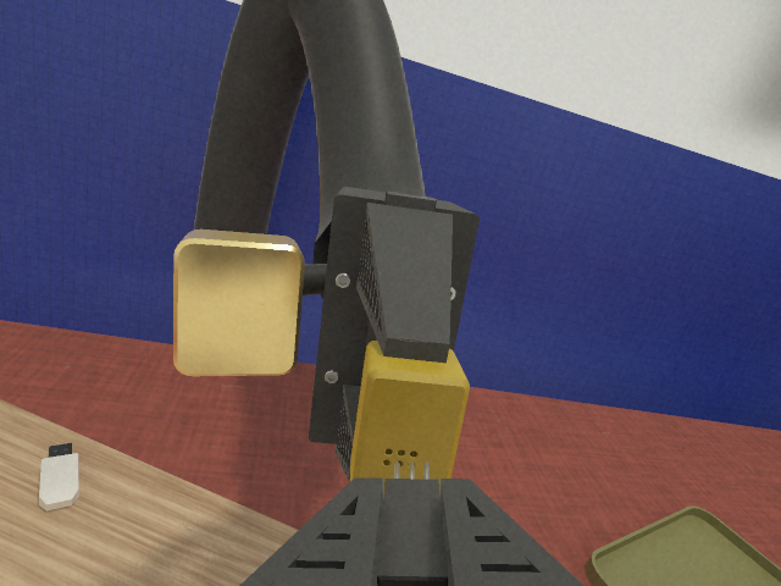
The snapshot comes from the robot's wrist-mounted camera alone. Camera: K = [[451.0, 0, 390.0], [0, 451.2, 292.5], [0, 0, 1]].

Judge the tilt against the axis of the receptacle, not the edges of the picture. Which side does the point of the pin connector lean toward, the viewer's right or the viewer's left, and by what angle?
The viewer's right, 5°

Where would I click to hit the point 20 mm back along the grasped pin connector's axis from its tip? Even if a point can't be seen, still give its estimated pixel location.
[412, 564]

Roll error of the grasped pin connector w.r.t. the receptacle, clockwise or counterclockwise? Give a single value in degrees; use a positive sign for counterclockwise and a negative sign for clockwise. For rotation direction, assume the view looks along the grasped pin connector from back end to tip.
9

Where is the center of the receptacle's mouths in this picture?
[400, 458]

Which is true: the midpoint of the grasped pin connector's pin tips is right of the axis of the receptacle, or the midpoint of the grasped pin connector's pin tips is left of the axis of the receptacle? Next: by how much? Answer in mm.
right, 1.8 mm

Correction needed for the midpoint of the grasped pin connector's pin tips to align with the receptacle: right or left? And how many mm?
left, 1.8 mm

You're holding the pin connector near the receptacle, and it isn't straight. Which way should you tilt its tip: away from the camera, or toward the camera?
toward

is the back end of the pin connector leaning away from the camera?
no

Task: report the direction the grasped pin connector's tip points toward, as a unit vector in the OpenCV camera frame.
[0.04, -0.25, 0.97]

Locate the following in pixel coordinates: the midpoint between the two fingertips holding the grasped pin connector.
[412, 515]

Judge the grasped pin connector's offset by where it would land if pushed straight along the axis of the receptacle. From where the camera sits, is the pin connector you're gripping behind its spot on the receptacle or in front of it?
In front

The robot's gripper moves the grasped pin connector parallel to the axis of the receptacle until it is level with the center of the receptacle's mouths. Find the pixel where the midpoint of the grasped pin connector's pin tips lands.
[406, 436]

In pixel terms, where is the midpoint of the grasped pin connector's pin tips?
[411, 470]
